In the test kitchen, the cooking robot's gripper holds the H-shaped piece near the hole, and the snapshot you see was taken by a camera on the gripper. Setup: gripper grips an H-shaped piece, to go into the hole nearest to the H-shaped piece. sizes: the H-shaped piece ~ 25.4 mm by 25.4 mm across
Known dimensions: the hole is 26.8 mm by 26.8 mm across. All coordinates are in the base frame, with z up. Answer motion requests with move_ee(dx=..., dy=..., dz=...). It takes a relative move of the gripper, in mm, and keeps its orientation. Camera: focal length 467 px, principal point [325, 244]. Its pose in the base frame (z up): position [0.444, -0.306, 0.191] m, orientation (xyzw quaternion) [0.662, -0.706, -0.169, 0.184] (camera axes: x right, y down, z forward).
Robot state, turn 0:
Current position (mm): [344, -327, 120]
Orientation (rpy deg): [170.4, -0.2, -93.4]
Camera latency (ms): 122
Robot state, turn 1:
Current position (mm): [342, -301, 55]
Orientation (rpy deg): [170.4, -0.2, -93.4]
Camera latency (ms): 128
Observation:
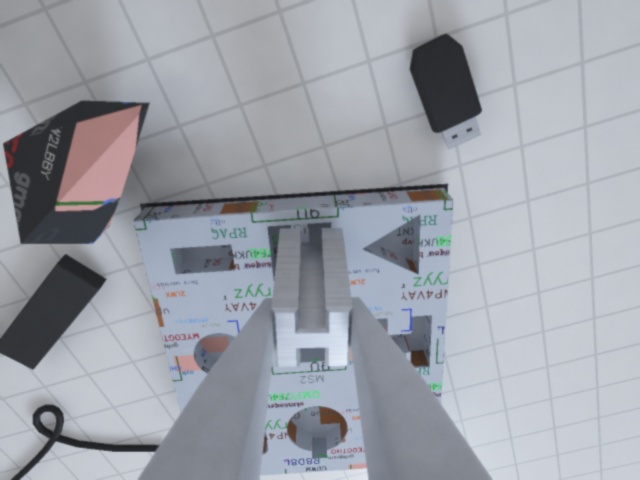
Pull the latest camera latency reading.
128 ms
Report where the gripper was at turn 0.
[344, -327, 120]
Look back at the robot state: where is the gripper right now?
[342, -301, 55]
